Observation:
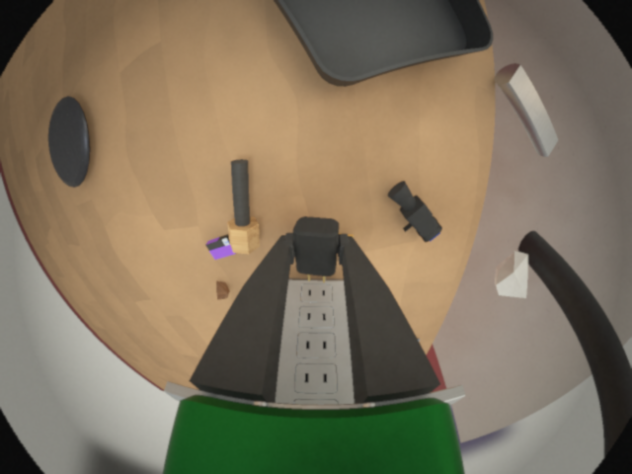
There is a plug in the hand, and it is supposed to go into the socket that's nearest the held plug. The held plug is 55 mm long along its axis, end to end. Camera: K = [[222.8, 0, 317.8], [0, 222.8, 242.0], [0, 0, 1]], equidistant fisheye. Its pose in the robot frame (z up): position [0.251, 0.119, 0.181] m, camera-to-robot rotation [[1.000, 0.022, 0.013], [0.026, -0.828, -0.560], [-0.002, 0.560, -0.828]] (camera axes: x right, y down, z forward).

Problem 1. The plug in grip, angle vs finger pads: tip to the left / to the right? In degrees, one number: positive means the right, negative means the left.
1
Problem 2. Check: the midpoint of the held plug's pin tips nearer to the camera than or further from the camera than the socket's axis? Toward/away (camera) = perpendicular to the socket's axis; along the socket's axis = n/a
nearer
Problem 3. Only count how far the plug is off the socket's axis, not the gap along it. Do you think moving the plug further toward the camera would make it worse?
Yes
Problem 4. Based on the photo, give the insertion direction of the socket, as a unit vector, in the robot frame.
[0.01, -1.00, 0.00]
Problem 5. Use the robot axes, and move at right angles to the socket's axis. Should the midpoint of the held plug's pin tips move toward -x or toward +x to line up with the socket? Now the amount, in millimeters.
0.0 mm
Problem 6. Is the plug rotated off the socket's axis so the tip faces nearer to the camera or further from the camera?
further
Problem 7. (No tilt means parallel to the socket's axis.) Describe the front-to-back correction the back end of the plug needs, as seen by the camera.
Leaning away from the camera
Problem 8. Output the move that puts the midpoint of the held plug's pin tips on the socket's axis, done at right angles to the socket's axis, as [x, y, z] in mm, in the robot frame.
[0.0, 0.0, -4.0]
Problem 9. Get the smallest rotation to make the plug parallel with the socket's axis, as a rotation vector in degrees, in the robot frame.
[-3, 0, -1]
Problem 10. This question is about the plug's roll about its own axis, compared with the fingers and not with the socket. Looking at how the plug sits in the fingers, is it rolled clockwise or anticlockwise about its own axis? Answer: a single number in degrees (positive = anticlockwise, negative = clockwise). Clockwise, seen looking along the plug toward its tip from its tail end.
-9
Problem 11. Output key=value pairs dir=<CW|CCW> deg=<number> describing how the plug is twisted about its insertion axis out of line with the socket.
dir=CW deg=9
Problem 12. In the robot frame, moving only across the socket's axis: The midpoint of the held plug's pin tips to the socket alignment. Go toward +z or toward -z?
-z
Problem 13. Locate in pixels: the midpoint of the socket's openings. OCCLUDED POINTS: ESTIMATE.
[316, 292]
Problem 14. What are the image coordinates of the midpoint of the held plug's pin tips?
[317, 279]
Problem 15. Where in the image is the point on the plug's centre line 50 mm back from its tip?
[316, 230]
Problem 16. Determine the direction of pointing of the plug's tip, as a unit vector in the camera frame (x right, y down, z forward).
[0.00, 0.80, 0.60]
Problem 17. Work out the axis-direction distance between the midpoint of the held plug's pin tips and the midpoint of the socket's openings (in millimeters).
20.8 mm
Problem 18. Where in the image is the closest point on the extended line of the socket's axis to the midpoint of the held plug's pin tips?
[317, 276]
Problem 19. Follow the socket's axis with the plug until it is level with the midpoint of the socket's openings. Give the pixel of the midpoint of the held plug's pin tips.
[316, 296]
